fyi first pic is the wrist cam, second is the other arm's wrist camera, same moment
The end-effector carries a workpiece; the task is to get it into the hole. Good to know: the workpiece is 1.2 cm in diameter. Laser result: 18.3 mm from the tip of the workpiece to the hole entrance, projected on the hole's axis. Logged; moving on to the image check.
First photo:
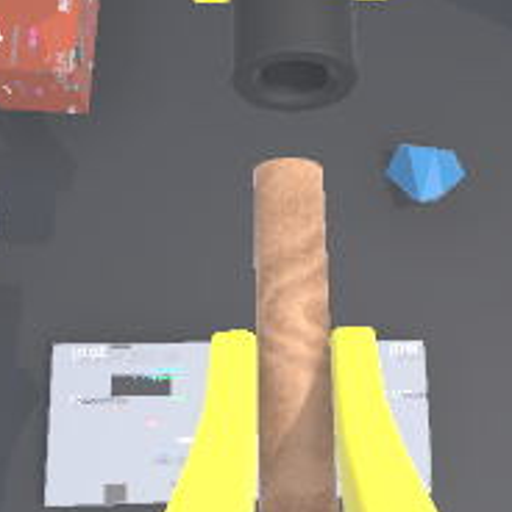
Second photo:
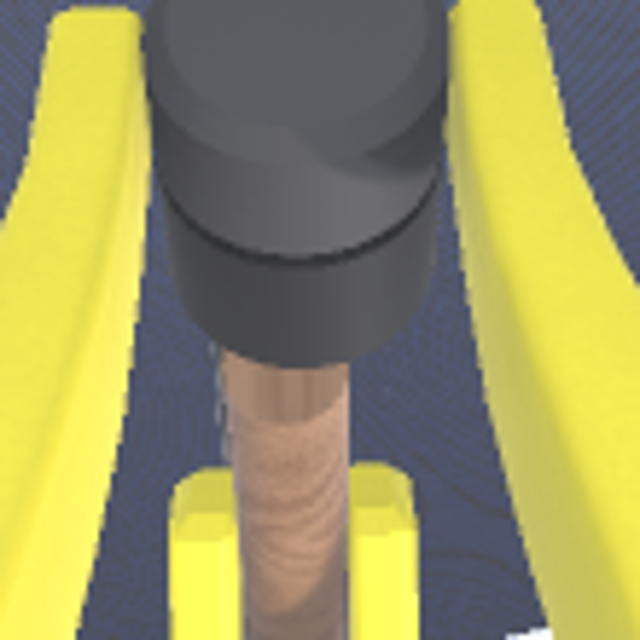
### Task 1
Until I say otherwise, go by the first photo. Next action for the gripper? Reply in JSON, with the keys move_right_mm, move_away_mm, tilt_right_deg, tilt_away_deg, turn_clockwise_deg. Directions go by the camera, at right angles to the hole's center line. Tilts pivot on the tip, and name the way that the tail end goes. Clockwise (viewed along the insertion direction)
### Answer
{"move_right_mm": 1.8, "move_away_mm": 1.5, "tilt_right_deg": 0, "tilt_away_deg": 0, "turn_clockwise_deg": 0}
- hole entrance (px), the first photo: x=294, y=83
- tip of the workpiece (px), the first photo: x=288, y=171
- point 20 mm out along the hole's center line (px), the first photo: x=298, y=184
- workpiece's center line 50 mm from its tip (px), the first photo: x=297, y=467
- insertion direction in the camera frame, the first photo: [-0.04, -0.95, 0.32]
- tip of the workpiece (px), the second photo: x=286, y=365
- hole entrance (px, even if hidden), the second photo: x=301, y=248
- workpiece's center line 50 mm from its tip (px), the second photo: x=294, y=574
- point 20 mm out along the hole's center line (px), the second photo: x=304, y=358
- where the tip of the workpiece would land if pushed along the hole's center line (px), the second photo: x=281, y=264
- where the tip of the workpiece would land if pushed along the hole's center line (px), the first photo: x=285, y=79
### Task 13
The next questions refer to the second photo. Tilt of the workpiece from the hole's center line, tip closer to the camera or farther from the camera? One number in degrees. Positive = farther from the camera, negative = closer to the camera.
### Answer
0.0
